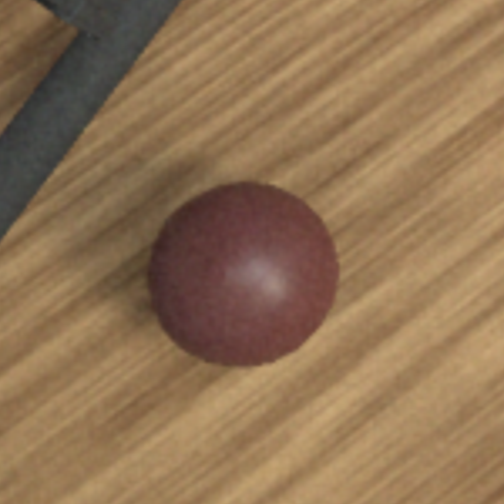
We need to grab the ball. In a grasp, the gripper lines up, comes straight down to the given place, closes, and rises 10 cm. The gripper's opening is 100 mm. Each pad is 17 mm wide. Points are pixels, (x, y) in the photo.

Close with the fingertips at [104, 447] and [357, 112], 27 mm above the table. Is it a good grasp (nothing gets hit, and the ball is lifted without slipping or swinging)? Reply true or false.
true
